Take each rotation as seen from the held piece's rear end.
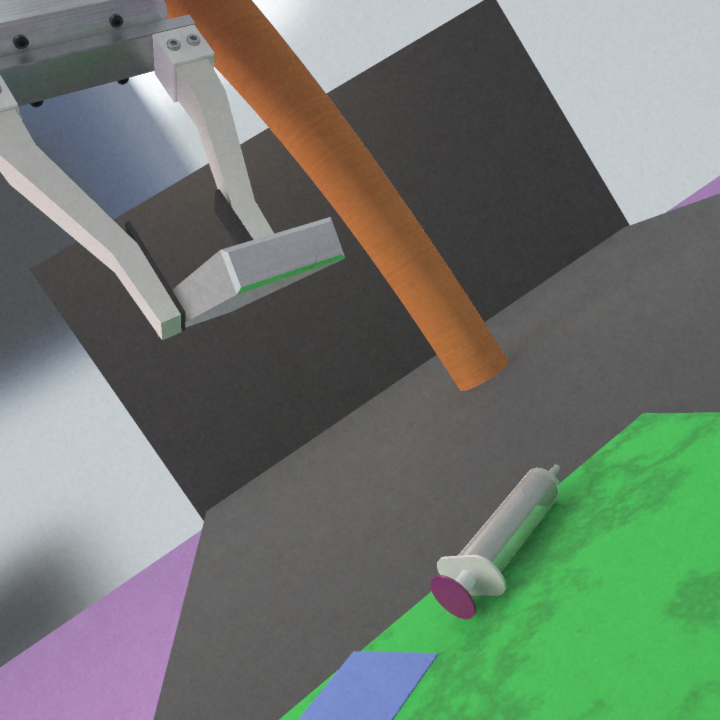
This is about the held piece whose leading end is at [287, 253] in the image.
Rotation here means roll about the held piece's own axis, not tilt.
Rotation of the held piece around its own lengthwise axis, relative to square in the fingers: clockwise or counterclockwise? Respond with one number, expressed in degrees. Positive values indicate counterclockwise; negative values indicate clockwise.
5

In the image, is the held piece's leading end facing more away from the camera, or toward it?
toward
